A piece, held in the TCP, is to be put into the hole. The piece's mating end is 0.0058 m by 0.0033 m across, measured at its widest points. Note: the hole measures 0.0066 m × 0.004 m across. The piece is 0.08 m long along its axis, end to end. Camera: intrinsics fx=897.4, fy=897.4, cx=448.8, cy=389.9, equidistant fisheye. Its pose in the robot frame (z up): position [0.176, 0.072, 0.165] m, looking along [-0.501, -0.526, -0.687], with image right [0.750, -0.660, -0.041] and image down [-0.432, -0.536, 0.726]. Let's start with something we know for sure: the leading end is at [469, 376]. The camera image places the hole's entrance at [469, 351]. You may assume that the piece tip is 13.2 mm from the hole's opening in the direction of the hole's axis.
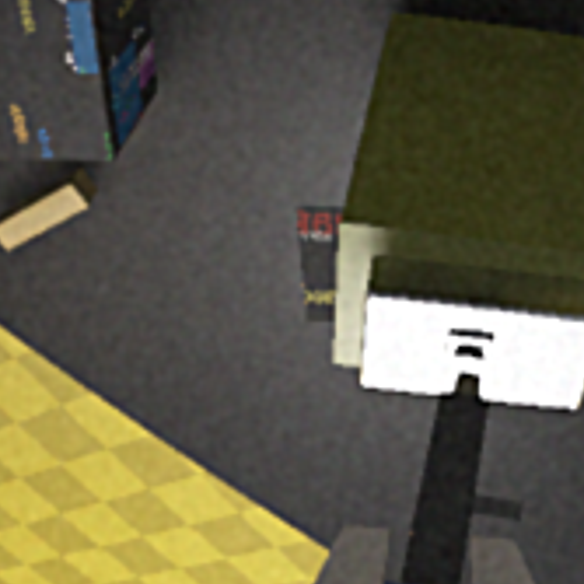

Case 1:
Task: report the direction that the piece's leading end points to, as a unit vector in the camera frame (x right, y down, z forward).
[0.14, -0.71, 0.69]
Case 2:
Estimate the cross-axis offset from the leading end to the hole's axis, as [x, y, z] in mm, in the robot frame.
[-4.2, -4.5, 0.0]
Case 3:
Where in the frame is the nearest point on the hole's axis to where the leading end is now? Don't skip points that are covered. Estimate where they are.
[467, 398]
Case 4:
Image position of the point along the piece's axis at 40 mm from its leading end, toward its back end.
[436, 551]
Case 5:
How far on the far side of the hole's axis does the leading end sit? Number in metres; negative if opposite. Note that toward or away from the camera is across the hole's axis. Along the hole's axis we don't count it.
-0.0061
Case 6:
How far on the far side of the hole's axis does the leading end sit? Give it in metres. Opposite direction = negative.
-0.0061
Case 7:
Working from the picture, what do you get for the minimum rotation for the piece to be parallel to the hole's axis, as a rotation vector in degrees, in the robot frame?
[4, 4, 0]
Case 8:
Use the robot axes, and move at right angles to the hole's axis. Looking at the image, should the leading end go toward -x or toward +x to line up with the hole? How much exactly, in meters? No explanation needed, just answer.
-x, 0.0042 m
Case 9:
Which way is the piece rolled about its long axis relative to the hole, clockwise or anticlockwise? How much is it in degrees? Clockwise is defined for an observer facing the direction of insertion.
Hard to tell from this view: somewhere between 25° clockwise and 15° anticlockwise. I'd look again from closer, or from another side.
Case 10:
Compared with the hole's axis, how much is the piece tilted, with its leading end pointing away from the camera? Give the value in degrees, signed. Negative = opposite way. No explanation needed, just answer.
1
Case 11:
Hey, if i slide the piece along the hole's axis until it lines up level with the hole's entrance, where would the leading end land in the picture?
[470, 329]
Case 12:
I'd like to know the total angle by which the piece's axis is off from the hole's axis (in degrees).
6°
